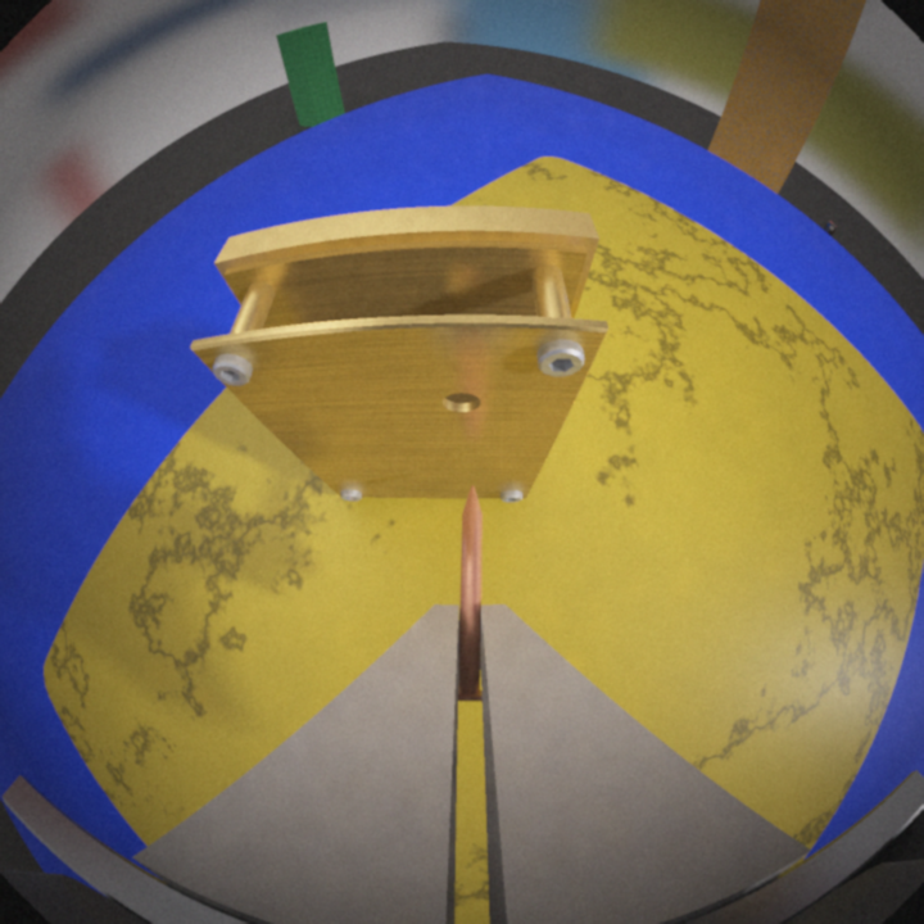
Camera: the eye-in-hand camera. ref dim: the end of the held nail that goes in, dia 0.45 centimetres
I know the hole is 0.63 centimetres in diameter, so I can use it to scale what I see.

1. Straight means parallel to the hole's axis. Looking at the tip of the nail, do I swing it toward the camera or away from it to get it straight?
Toward
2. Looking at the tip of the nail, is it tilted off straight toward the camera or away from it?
Away
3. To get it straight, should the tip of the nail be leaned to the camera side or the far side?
Lean it 4° to the camera side.
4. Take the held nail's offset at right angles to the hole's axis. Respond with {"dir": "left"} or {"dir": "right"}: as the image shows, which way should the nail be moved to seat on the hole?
{"dir": "left"}
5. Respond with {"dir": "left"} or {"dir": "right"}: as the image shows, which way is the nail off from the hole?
{"dir": "right"}
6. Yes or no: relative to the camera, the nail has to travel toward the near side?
Yes
